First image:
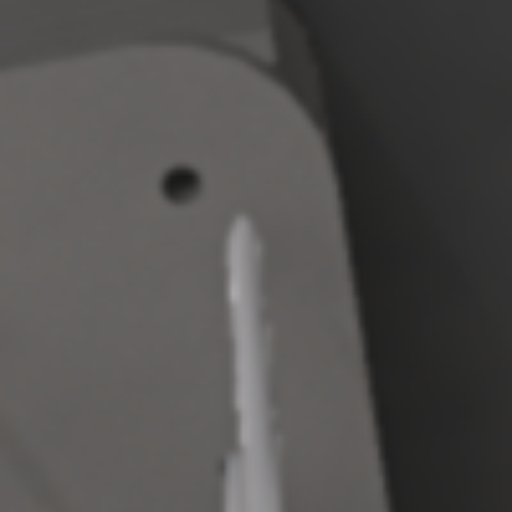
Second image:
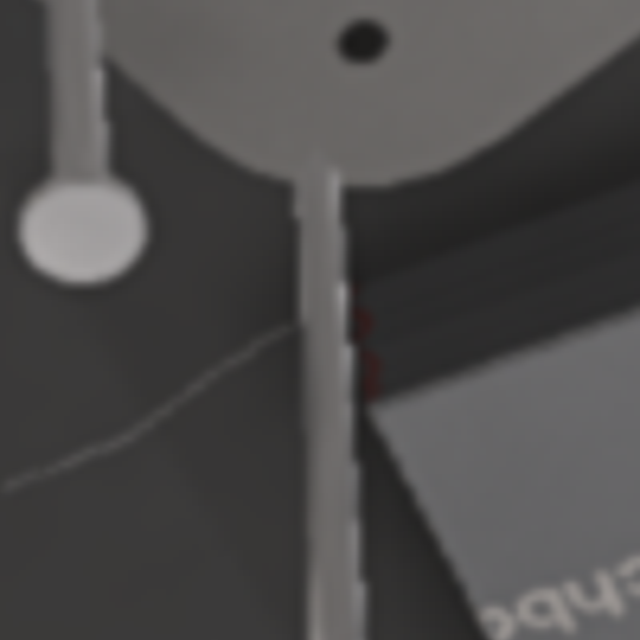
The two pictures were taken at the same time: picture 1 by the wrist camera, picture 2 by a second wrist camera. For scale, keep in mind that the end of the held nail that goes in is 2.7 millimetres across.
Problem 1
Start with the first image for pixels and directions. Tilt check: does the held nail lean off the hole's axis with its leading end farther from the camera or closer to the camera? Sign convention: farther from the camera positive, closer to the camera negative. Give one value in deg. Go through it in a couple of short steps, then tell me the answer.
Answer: If it were straight, the held nail would be seen about 25° from end-on
It's seen about 33° from end-on
Its rear end leans 33 - 25 = 8° farther from the camera, so its leading end points closer to the camera
=> -8
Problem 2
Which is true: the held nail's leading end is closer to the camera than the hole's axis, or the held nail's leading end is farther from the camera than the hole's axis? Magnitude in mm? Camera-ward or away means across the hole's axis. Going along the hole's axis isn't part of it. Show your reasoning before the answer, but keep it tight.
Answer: The first image: leading end at [241, 216], hole at [181, 185]
The second image: leading end at [316, 149], hole at [363, 42]
Let g be the gap along the axis, d the offset away from the first image's camera, and s the offset to the right in the first image
s ≈ 5.0 mm
In the first image it looks 2.7 mm out along the axis: 0.41 g + 0.91 d - 0.03 s = 2.7
In the second image it looks 6.3 mm out along the axis: 0.56 g - 0.76 d + 0.32 s = 6.3
Solving: g = 7.8 mm, d = -0.4 mm
=> Closer, 0.4 mm
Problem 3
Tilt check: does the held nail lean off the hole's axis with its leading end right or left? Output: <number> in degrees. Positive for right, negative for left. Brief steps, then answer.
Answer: Leading end at [241, 216]
30 mm back along its center line: [259, 439]
If it were straight, that would be at [255, 395]
The difference has a component of 2.3 px right
At about 13.73 px/mm, that's 2.3 / 13.73 = 0.2 mm
Its rear end leans asin(0.2 / 30) = 0° that way
=> 0
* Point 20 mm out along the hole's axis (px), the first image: [184, 290]
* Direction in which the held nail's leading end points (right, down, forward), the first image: [-0.03, -0.68, 0.73]
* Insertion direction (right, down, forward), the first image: [-0.01, -0.58, 0.81]
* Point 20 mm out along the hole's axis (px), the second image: [397, 219]
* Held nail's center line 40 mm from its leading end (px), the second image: [332, 514]
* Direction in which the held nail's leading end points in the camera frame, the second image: [0.00, -0.65, 0.76]
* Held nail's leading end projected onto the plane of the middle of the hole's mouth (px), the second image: [306, 83]
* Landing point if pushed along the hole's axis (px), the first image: [238, 177]
